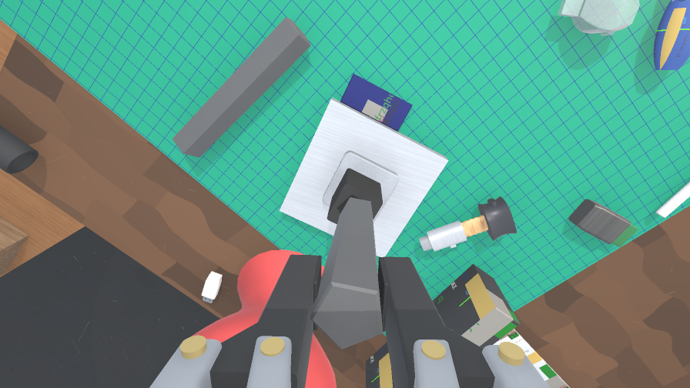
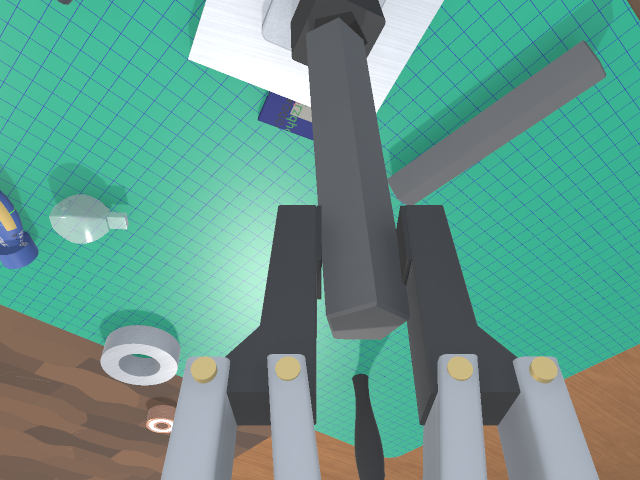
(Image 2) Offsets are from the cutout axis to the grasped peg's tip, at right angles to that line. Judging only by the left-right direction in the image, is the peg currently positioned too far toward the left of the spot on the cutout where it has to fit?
Yes
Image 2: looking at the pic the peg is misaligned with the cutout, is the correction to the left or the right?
to the right
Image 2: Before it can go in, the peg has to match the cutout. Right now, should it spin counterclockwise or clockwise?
clockwise
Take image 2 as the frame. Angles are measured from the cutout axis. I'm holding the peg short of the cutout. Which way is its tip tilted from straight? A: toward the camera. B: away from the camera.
A
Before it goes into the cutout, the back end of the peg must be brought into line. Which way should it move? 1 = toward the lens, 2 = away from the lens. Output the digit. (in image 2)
1
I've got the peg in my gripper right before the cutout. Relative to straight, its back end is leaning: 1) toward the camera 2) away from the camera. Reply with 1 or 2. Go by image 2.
2
